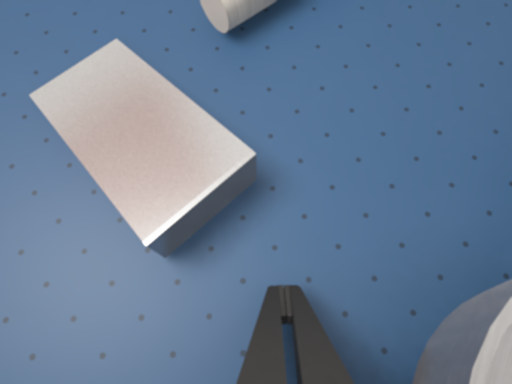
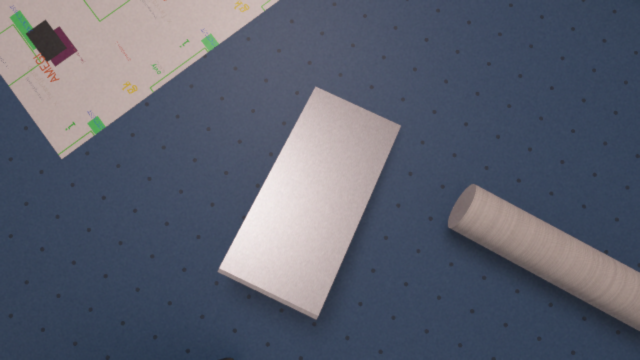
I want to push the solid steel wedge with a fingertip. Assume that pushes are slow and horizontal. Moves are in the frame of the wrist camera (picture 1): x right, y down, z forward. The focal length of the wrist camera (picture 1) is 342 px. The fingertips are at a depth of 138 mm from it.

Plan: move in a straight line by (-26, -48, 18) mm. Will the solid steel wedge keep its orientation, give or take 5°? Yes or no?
No
